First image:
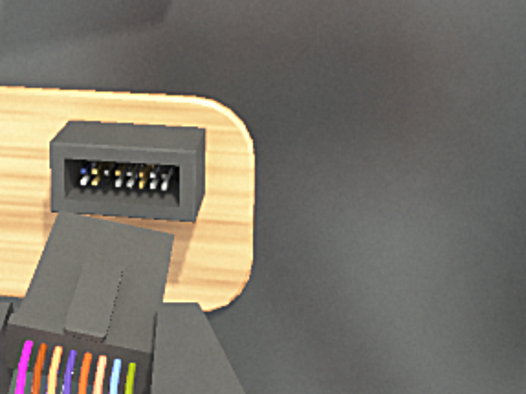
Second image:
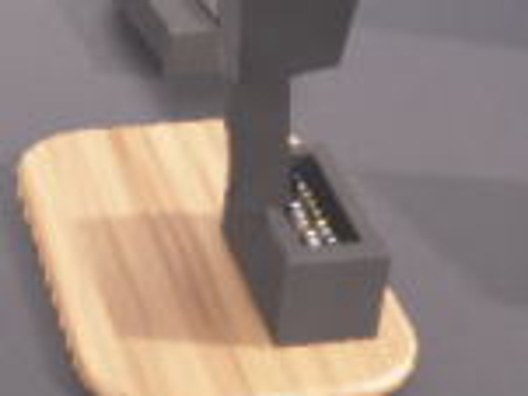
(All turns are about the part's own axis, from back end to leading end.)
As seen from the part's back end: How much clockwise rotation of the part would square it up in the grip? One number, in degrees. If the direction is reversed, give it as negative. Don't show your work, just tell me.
-11

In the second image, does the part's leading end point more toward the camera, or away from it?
away

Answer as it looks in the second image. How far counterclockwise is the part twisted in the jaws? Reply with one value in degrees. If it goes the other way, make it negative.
-11
